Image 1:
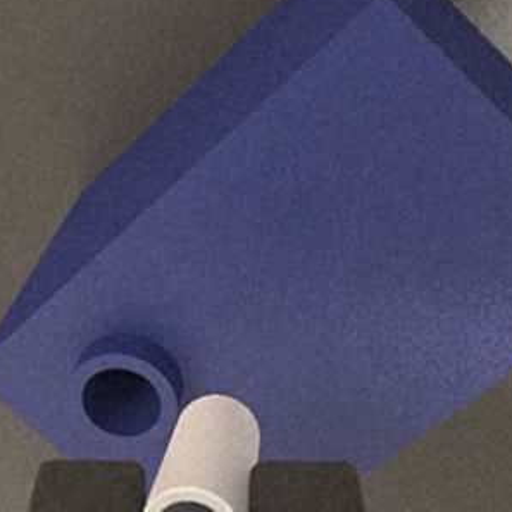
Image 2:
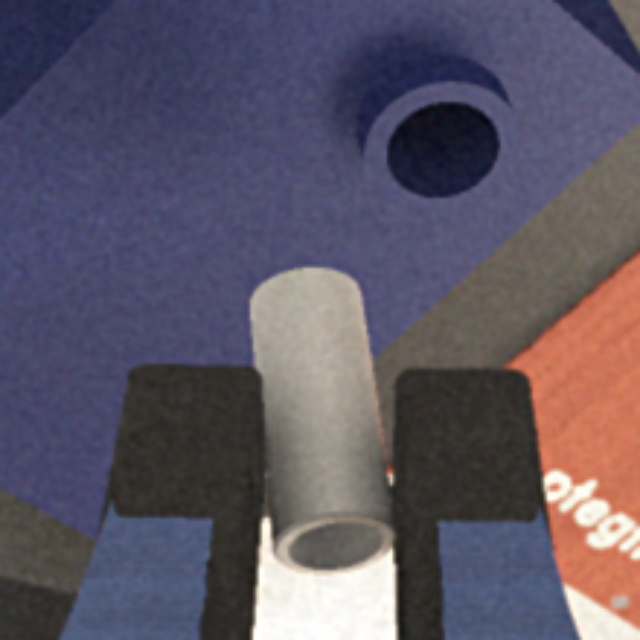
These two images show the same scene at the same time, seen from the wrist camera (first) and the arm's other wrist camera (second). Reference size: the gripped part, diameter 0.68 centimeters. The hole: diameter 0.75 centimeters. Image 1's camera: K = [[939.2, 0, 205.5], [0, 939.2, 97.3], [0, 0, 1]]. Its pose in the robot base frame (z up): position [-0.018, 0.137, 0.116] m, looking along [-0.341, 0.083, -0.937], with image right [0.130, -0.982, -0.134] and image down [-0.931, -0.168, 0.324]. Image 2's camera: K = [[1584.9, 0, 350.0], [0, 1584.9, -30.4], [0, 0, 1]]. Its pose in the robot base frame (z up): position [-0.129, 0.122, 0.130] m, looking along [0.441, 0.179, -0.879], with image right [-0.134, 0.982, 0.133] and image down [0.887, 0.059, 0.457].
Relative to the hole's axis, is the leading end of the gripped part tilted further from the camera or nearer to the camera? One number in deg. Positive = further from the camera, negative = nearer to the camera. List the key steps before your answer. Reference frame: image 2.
If it were straight, the gripped part would be seen about 40° from end-on
It's seen about 55° from end-on
Its rear end leans 55 - 40 = 15° further from the camera, so its leading end points nearer to the camera
Answer: -15

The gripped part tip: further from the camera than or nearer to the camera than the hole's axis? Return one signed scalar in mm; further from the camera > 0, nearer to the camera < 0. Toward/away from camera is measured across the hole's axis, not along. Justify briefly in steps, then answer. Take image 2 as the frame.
Image 2: leading end at [305, 301], hole at [443, 150]
Image 1: leading end at [217, 436], hole at [121, 402]
Let g be the gap along the axis, d the offset away from image 2's camera, and s the offset to the right in image 2
s ≈ -10.6 mm
In image 2 it looks 6.1 mm out along the axis: 0.58 g + 0.81 d + 0.07 s = 6.1
In image 1 it looks -0.1 mm out along the axis: 0.63 g - 0.68 d + 0.38 s = -0.1
Solving: g = 8.7 mm, d = 2.2 mm
Answer: 2.2
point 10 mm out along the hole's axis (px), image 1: [94, 479]
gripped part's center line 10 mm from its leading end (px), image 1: [201, 496]
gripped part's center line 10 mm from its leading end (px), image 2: [323, 449]
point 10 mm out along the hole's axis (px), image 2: [474, 244]
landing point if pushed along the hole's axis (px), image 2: [291, 216]
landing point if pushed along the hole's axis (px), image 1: [229, 371]

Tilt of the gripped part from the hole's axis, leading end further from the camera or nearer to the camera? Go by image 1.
further

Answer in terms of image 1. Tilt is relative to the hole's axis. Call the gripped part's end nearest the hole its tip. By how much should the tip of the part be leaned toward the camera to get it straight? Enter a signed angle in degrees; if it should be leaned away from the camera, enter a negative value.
15°
